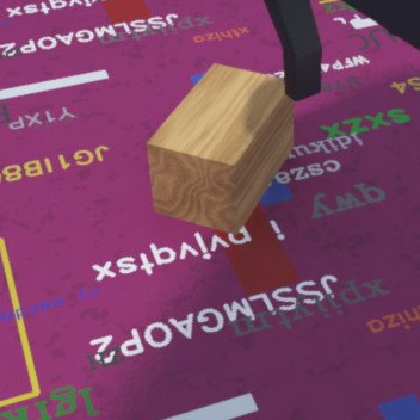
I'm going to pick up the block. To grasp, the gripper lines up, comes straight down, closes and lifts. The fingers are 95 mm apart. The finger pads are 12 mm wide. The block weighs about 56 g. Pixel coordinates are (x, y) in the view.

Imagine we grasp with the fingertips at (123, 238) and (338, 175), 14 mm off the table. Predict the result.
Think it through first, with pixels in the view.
Way in: clear.
The fingers overlap it by 23 mm from their tips.
They meet a corner or a slope.
That's too steep for friction to hold.
Answer: It slips out as the fingers close.
